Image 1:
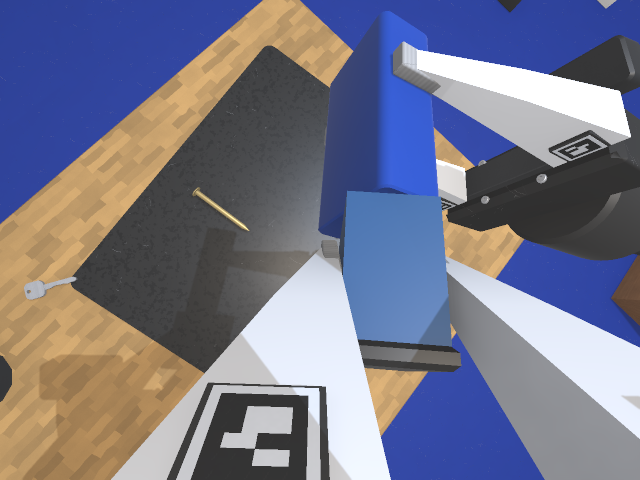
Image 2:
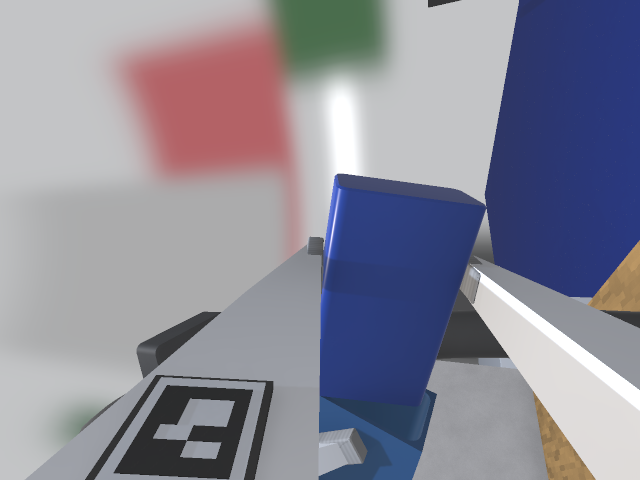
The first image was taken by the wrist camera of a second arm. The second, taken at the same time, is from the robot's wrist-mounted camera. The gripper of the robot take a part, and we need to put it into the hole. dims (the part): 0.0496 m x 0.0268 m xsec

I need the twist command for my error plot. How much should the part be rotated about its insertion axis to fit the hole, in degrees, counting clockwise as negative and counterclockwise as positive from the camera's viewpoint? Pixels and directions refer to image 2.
-28°
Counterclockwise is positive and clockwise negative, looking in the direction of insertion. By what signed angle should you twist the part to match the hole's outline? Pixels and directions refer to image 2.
-28°
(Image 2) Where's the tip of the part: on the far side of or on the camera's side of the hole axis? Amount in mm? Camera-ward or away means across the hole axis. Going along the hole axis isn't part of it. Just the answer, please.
Far side, 4.8 mm
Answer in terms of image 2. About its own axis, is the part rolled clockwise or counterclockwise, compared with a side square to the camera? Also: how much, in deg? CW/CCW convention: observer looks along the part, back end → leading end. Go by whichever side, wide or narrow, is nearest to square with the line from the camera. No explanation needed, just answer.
Counterclockwise, 16°
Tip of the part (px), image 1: (372, 221)
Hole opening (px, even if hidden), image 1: (380, 226)
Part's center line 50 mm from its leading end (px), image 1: (373, 123)
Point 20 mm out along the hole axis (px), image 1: (380, 185)
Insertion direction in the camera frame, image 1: [-0.07, 0.92, -0.37]
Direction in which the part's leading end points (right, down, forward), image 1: [-0.07, 0.92, -0.37]
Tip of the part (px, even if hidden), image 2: (361, 377)
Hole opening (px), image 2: (367, 388)
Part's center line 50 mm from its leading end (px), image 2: (383, 280)
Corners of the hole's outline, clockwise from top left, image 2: (330, 346), (432, 394), (418, 445), (301, 381)
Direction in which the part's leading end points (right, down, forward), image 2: [-0.13, 0.92, 0.37]
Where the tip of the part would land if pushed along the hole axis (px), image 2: (361, 377)
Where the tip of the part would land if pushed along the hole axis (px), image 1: (372, 221)
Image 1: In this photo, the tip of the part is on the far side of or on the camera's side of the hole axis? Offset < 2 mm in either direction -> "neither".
Camera's side
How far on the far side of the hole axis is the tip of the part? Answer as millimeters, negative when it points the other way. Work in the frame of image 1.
-5.1
